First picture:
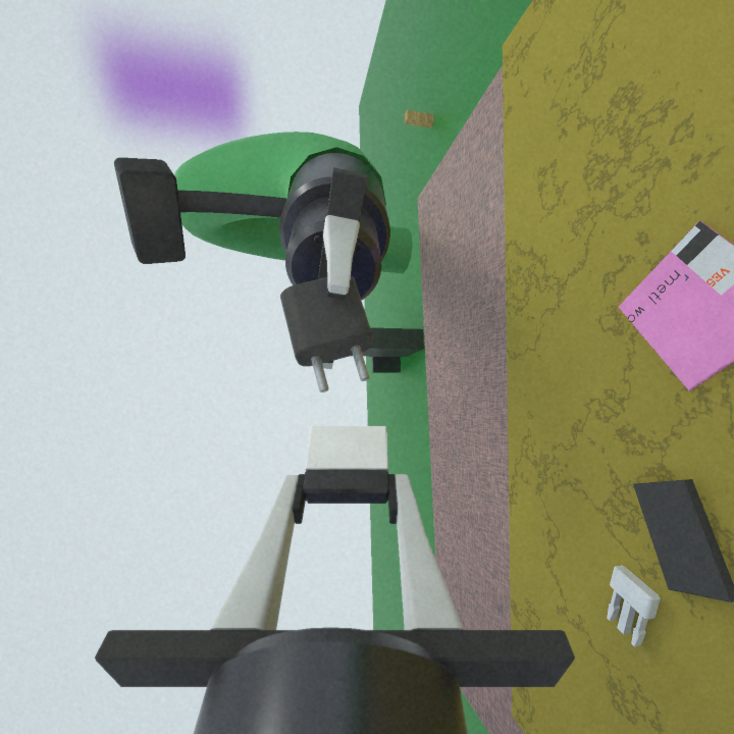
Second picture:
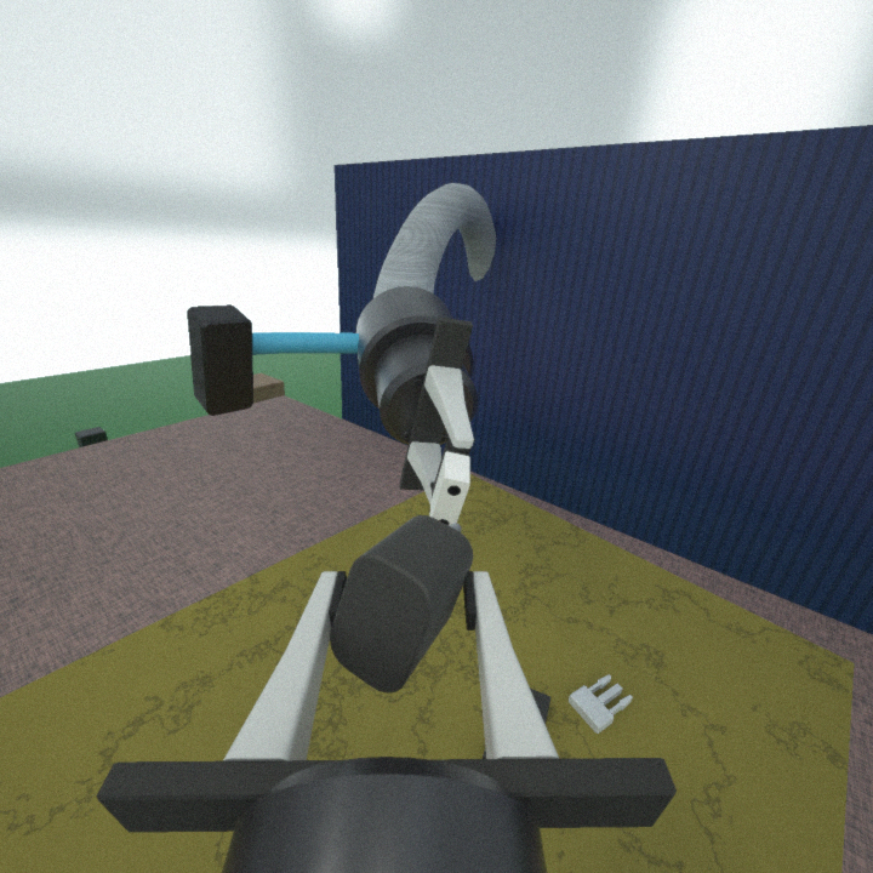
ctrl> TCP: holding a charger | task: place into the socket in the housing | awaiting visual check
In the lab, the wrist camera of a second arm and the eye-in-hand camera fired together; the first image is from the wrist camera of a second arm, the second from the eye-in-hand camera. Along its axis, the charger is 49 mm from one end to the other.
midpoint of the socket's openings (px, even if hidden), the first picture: (348, 433)
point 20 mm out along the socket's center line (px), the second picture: (446, 544)
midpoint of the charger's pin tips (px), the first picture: (345, 385)

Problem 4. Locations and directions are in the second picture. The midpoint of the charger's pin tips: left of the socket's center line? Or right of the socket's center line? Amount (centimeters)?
0.0 cm
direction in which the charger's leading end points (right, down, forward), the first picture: [0.28, 0.91, -0.29]

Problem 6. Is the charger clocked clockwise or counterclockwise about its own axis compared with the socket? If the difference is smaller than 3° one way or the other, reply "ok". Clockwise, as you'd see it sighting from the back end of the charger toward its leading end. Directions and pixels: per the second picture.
ok

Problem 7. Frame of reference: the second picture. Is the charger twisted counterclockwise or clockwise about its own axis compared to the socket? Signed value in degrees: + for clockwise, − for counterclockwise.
2
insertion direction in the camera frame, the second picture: [0.05, -0.54, 0.84]
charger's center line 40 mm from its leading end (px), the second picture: (393, 608)
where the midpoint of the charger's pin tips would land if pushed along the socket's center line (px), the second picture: (449, 503)

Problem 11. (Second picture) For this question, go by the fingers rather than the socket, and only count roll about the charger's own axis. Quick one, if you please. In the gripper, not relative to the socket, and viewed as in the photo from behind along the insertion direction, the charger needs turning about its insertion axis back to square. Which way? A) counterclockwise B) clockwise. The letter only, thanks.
A

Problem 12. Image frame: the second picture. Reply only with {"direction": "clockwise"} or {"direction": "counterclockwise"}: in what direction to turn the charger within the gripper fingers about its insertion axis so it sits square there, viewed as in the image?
{"direction": "counterclockwise"}
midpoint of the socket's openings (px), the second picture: (448, 507)
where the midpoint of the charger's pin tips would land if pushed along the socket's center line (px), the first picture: (342, 433)

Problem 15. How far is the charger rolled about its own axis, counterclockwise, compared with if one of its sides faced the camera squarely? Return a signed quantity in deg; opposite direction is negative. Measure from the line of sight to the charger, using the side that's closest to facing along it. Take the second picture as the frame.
19

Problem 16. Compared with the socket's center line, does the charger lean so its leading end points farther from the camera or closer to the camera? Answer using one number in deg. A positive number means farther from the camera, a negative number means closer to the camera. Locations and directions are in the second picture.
23

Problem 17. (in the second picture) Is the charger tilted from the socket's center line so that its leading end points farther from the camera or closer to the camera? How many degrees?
farther, 23°
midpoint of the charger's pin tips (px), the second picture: (447, 550)
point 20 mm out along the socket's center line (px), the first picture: (350, 394)

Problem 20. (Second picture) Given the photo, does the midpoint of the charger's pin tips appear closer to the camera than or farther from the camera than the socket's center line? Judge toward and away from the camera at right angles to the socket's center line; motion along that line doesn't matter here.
closer

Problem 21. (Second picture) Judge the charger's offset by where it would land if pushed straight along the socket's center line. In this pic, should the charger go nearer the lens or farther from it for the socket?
Farther
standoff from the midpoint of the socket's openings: 2.5 cm
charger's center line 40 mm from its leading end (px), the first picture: (323, 308)
